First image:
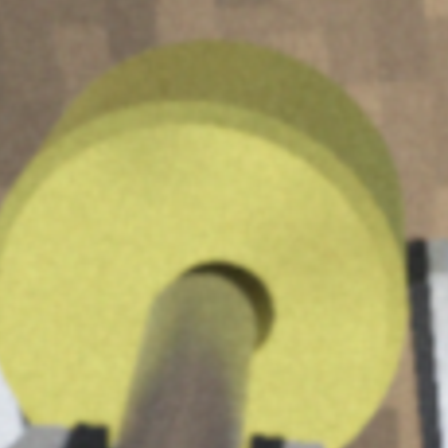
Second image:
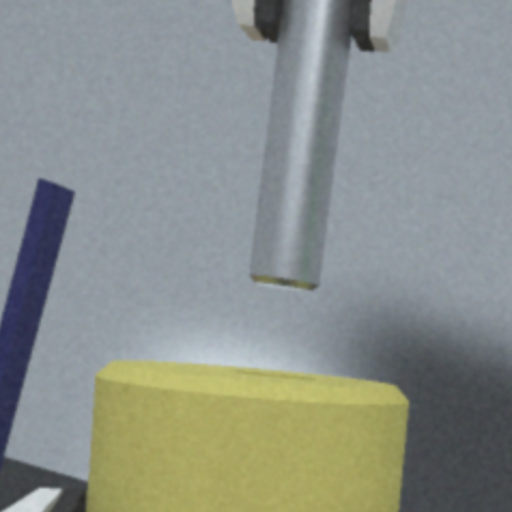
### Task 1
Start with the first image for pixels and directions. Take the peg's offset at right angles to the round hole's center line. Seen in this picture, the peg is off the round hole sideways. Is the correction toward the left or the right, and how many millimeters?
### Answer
Toward the right, 1.3 mm
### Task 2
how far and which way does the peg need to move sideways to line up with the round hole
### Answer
1.3 mm right
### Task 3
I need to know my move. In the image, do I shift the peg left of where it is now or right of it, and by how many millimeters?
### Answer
Right of it, 1.3 mm
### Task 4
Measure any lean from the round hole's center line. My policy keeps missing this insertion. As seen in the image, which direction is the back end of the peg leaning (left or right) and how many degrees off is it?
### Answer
Right, 2 degrees
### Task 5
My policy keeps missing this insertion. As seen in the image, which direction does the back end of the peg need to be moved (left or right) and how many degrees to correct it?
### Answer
Left, 2 degrees
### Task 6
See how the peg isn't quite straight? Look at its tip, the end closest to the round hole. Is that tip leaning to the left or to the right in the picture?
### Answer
Left
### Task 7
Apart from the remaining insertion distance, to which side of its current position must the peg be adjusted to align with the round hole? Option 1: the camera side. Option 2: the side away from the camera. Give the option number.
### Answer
2
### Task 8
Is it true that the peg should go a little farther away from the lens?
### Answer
Yes
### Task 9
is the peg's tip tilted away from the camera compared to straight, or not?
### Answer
yes
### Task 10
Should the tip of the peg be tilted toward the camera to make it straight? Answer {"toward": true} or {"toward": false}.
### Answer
{"toward": true}
